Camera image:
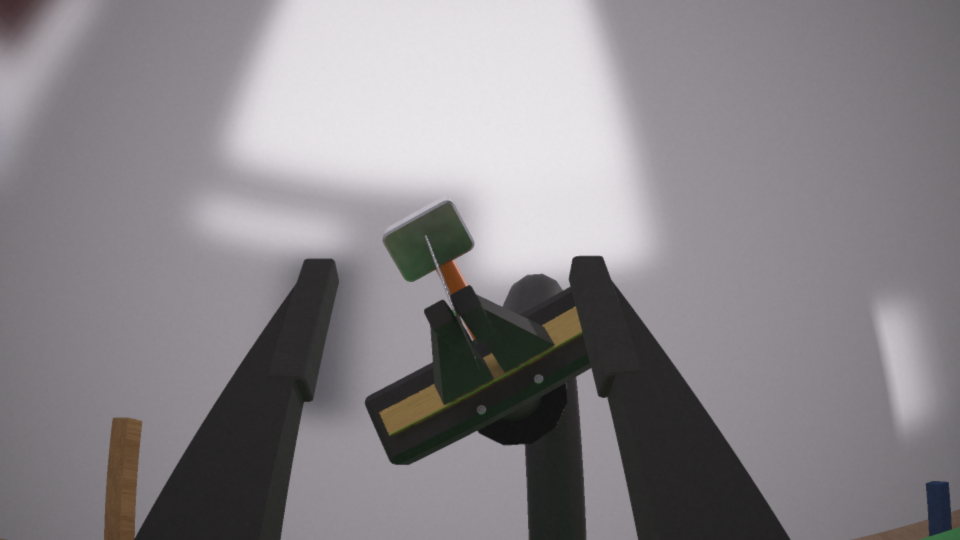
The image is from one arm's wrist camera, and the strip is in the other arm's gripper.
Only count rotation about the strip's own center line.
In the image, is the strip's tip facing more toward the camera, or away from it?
toward

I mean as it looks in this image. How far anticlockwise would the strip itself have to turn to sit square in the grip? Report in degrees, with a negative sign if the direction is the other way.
6

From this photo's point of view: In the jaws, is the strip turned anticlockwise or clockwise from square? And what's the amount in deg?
clockwise, 6 degrees
